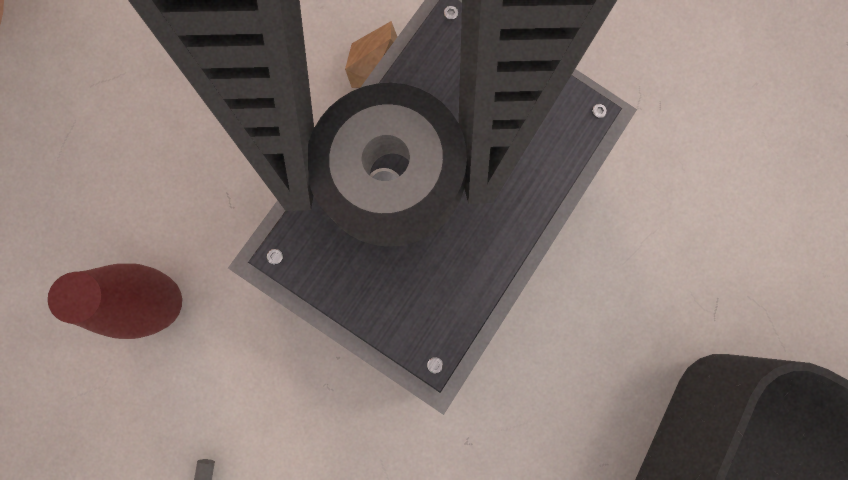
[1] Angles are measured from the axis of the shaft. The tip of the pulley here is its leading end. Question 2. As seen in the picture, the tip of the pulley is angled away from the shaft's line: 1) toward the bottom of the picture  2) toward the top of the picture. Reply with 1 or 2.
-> 1
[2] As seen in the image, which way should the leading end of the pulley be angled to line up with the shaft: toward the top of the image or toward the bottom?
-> top
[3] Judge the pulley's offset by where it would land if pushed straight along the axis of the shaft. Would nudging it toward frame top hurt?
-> Yes
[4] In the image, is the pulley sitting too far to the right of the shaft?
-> Yes
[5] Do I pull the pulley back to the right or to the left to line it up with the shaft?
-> left
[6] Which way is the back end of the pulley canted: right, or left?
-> It's canted left.
